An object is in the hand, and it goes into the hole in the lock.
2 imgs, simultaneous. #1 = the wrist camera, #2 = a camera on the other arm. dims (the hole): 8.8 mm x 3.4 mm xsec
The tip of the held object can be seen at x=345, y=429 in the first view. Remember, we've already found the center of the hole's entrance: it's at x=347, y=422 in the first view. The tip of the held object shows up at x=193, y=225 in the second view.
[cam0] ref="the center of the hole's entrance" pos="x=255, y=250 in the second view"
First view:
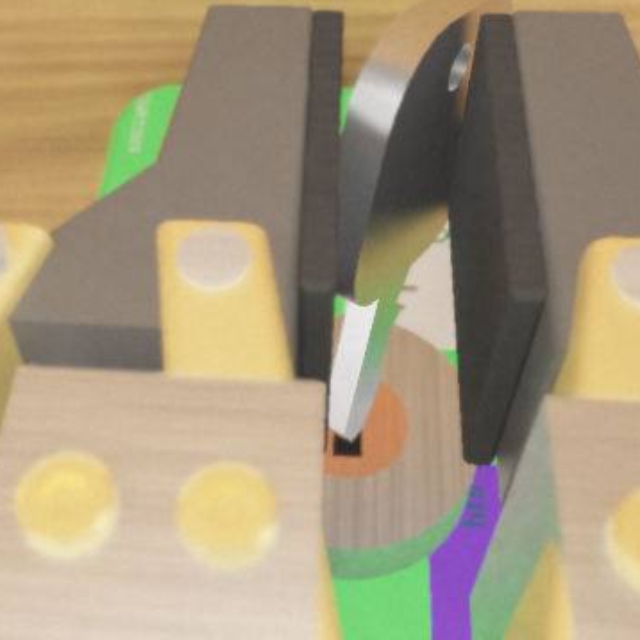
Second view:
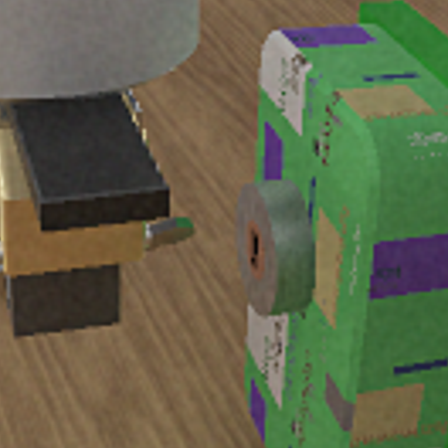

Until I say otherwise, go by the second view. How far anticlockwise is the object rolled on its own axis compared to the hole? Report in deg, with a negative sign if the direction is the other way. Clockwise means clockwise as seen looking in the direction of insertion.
-29
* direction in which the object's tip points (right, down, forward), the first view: [-0.13, 0.85, 0.52]
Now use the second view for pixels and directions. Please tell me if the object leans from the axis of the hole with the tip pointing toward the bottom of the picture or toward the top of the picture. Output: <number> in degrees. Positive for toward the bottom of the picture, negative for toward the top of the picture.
-12
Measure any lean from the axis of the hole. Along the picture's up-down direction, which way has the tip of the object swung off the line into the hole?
Upward
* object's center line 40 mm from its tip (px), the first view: x=437, y=67
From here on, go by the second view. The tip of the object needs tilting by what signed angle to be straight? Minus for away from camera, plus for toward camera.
-18°
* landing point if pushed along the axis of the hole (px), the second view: x=257, y=218
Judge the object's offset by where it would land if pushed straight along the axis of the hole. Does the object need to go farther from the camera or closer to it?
Farther from the camera, by 5.0 mm.
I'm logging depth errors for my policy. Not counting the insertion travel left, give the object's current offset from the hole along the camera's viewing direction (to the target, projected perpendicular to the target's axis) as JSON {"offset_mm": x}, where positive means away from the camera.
{"offset_mm": -5.0}
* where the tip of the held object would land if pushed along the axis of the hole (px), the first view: x=341, y=491
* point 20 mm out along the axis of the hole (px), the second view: x=169, y=260
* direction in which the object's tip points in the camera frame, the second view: [0.94, -0.32, -0.11]
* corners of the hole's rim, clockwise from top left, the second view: x=253, y=229, x=258, y=236, x=256, y=270, x=251, y=262
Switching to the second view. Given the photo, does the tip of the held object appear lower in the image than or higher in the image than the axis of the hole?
higher
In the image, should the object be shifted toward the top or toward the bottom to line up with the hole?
Toward the bottom
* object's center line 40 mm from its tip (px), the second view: x=24, y=283
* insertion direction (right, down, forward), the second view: [0.97, -0.12, 0.20]
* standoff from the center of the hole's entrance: 14.8 mm
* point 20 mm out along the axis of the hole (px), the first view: x=353, y=329
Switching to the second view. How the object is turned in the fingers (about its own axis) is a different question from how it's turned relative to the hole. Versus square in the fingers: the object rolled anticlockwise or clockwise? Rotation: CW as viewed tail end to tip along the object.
clockwise
